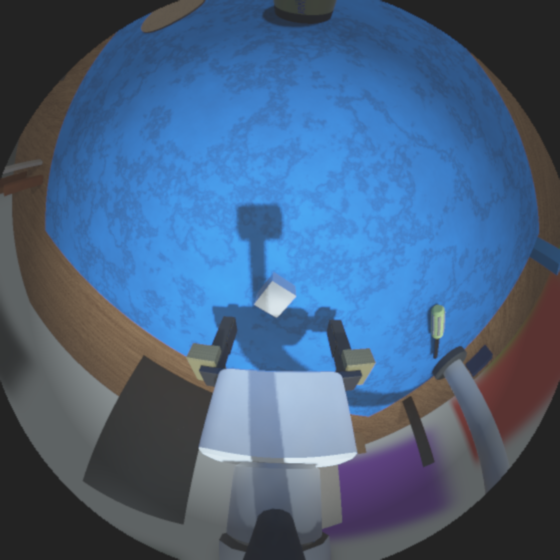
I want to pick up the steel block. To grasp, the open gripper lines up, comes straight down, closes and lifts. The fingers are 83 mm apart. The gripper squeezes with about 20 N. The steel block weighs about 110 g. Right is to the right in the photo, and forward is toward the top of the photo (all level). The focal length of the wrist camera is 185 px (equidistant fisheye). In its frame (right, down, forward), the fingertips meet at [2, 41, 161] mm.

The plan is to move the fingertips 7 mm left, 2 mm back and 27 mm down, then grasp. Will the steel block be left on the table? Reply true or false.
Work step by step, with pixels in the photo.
Open fingertips: [235, 308] and [315, 310]
Their height above the table: 3 mm
Way in: clear.
The fingers overlap it by 15 mm from their tips.
They only catch its edge, so the first finger pushes it aside.
Answer: true
